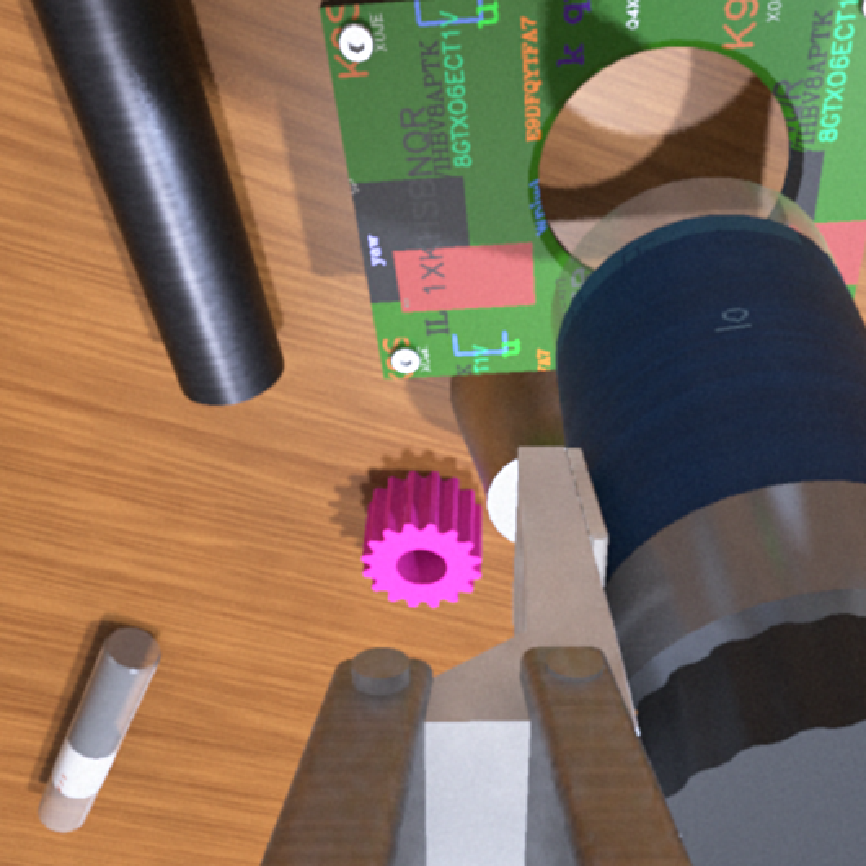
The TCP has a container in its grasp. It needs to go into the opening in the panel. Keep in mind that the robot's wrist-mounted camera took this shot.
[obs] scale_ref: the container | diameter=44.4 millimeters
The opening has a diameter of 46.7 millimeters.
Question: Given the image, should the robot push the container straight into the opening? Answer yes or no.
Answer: Yes. It's lined up and straight, so slide it straight in.
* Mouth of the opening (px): (664,182)
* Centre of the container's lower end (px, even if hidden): (688,304)
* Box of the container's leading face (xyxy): [563, 184, 817, 406]
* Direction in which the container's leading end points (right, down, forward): [-0.03, -0.73, 0.69]
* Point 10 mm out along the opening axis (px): (670,209)
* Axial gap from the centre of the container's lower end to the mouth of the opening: 41 mm
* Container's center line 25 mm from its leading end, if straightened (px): (709,400)
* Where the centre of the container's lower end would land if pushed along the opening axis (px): (661,181)
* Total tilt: 2.0°
